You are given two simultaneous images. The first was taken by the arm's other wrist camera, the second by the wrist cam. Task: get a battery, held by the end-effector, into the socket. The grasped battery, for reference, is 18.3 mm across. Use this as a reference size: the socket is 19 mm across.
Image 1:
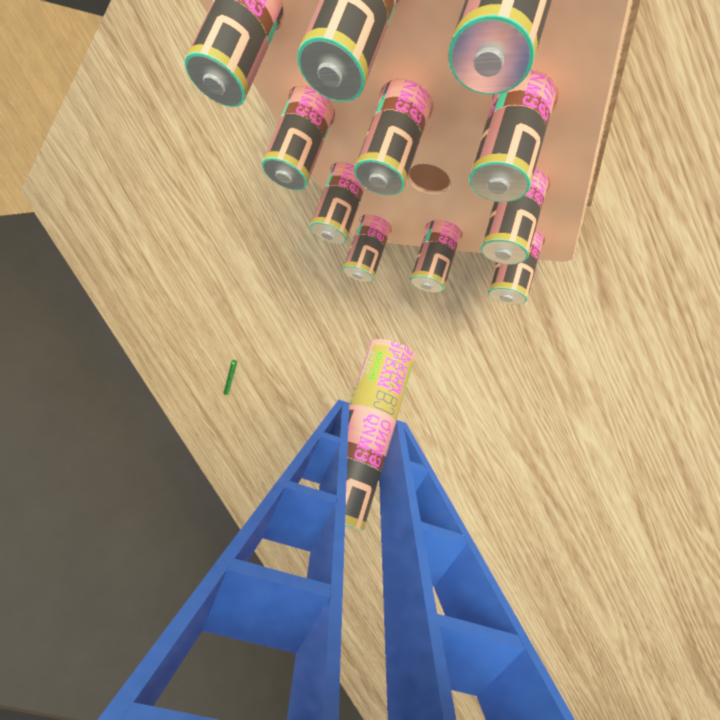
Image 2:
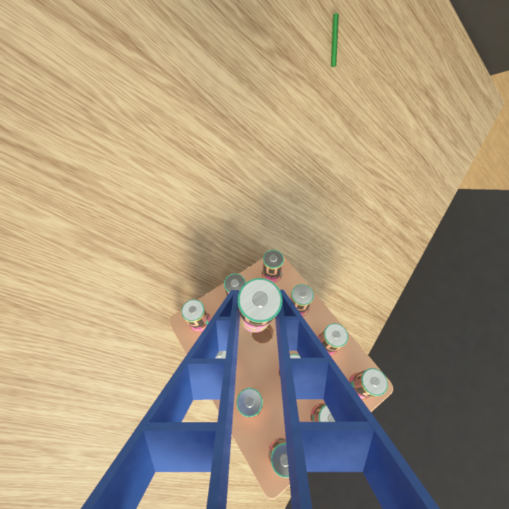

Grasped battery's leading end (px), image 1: [392, 350]
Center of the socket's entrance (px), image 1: [428, 179]
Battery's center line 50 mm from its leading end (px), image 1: [351, 477]
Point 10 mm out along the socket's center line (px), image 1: [422, 199]
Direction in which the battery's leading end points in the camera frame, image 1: [0.31, -0.88, 0.35]
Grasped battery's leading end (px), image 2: [255, 317]
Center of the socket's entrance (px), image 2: [262, 331]
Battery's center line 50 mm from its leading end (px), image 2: [258, 305]
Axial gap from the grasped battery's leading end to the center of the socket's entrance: 80.9 mm
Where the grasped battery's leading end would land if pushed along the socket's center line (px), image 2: [255, 344]
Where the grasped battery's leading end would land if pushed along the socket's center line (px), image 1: [449, 172]

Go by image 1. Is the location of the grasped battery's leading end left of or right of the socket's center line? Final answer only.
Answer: Right

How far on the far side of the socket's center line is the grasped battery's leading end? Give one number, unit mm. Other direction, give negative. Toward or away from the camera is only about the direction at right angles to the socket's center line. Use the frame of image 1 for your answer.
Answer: -9.0

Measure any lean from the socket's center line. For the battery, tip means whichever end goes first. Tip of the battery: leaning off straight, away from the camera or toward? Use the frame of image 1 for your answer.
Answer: Away

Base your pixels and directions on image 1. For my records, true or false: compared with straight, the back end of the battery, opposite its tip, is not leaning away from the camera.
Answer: True
